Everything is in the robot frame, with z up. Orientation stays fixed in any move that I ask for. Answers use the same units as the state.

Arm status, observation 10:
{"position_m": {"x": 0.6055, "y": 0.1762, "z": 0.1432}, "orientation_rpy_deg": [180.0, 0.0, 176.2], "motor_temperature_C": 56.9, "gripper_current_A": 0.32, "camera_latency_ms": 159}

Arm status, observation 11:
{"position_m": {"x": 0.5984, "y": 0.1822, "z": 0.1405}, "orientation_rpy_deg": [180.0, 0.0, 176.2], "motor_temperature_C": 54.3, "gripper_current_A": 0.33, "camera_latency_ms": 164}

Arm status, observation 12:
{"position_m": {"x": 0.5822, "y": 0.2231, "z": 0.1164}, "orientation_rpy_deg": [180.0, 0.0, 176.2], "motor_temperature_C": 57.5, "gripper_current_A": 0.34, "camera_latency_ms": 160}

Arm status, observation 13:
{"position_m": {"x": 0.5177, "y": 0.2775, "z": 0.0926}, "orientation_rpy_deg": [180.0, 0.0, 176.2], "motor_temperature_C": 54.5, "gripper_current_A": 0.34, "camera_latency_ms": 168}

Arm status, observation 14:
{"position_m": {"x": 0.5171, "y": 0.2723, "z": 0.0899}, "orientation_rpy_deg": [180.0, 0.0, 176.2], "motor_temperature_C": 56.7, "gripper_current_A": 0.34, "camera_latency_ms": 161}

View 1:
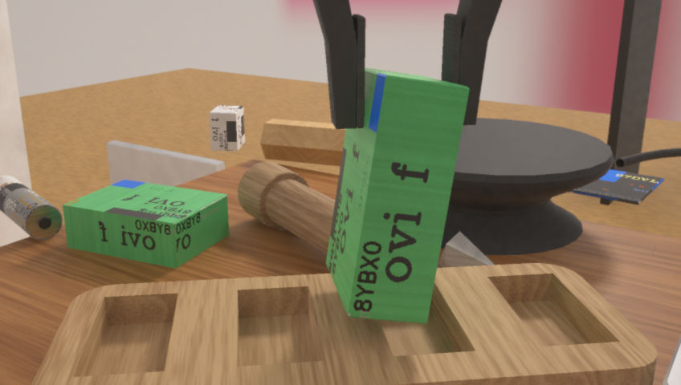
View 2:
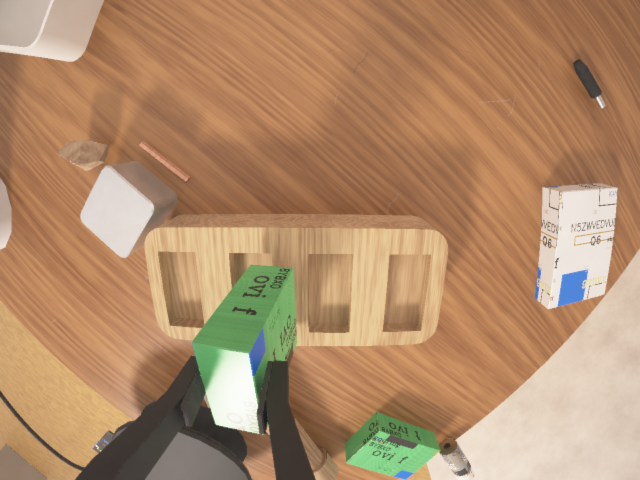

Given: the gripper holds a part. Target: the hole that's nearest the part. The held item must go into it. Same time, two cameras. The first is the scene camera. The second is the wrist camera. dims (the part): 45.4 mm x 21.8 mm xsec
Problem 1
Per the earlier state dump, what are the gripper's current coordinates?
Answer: {"x": 0.5171, "y": 0.2723, "z": 0.0899}

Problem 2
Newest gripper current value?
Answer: 0.34 A
